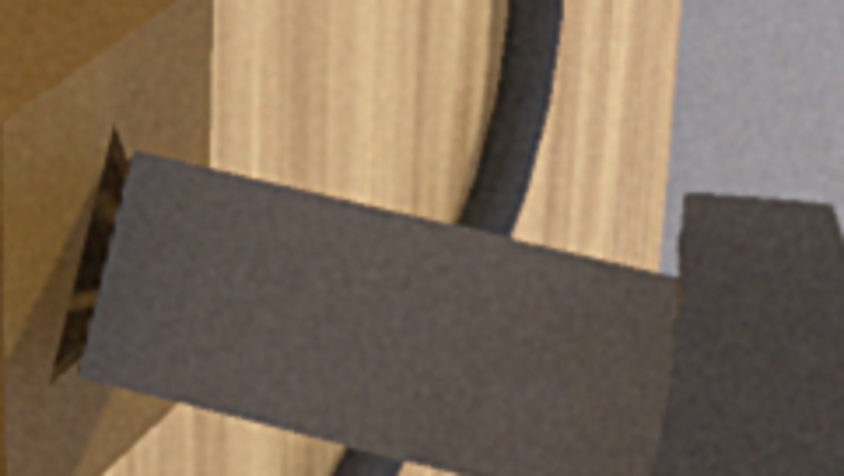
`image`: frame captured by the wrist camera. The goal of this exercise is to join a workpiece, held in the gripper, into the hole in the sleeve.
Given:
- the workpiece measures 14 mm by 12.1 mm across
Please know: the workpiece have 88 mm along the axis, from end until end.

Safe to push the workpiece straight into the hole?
Yes. It's lined up and straight, so push it straight in.
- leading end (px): [129, 269]
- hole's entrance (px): [113, 263]
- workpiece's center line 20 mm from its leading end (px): [431, 343]
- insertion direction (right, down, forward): [-0.93, -0.23, 0.27]
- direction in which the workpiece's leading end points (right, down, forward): [-0.93, -0.23, 0.27]
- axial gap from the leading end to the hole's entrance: 1.2 mm
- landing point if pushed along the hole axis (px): [112, 265]
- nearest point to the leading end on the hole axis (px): [130, 267]
